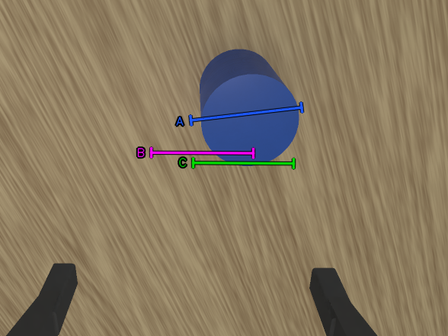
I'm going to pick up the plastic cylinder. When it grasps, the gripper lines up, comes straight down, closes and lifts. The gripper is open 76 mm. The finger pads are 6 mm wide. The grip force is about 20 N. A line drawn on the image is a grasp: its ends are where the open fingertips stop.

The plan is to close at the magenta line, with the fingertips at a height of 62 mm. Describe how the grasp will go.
A finger hits the plastic cylinder on the way in.
